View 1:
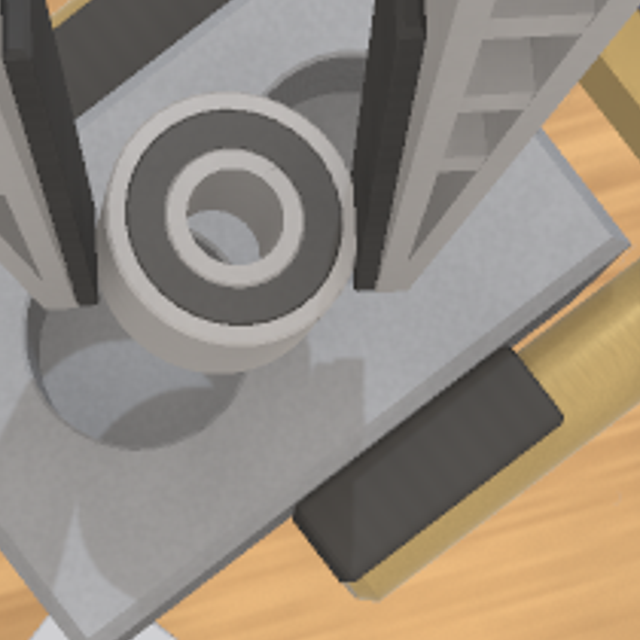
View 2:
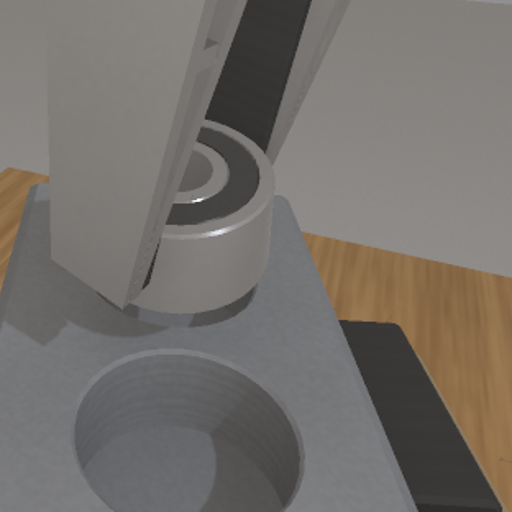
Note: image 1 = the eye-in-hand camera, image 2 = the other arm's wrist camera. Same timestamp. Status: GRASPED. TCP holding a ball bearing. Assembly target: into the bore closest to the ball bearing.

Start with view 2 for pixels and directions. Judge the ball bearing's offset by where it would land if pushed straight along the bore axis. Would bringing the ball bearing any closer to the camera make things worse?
Yes

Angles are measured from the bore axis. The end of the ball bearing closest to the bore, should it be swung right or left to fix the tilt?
It should be swung left.

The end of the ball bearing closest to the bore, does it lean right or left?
It leans right.

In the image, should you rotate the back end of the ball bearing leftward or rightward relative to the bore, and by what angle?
Rightward, 2.4°

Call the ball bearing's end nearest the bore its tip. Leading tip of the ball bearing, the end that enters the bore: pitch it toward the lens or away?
Toward the lens

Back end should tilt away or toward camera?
away
